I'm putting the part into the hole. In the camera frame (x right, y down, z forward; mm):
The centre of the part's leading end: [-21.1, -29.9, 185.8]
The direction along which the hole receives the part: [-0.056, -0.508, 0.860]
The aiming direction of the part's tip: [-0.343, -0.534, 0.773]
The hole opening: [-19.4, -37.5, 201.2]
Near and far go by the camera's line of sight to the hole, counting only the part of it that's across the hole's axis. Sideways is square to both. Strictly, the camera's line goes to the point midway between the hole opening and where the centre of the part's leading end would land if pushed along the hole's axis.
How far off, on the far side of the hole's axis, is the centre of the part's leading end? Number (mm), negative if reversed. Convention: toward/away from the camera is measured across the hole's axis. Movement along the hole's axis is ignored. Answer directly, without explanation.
-0.9
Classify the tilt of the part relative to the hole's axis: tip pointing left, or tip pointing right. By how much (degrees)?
Left, 17°
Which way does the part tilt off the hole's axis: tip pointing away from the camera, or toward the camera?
Toward
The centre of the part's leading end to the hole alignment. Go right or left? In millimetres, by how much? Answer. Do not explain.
Right, 2.8 mm
